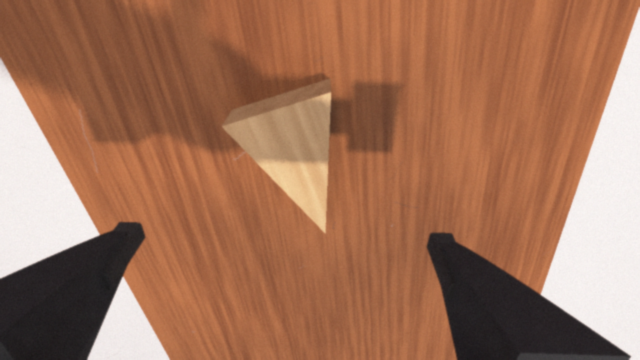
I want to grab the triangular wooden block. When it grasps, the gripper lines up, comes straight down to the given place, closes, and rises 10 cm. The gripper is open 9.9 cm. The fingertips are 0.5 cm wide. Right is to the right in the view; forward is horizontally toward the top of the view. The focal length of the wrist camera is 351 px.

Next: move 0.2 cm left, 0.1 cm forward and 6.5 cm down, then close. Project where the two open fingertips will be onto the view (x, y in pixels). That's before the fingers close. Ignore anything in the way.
[196, 145] and [392, 152]

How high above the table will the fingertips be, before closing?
0.8 cm

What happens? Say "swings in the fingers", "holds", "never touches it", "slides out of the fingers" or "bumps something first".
holds
